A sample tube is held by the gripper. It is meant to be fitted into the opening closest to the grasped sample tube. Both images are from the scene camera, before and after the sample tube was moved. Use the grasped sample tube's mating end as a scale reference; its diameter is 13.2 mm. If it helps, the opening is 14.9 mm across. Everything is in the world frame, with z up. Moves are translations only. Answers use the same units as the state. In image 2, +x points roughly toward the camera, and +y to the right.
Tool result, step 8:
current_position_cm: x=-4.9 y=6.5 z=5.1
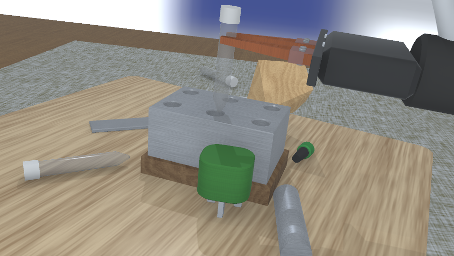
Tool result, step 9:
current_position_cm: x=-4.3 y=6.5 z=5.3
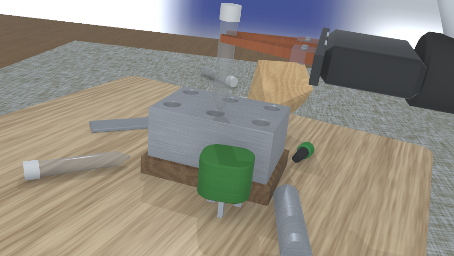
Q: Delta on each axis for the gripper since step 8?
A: x=0.6 y=0.0 z=0.2

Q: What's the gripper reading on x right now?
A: -4.3
